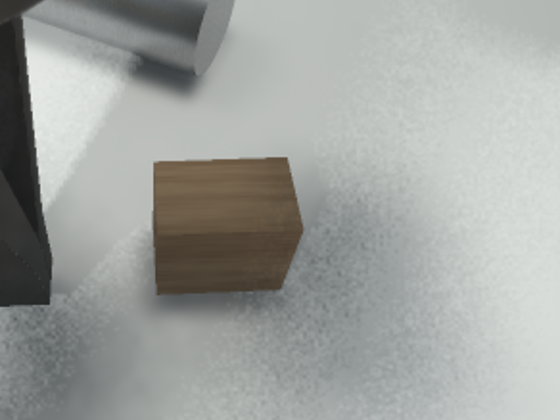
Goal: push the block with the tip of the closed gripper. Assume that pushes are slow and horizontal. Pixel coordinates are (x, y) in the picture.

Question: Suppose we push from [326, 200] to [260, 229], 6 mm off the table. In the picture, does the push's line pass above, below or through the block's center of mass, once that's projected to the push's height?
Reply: Through it

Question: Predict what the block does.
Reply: It slides along with almost no turn.
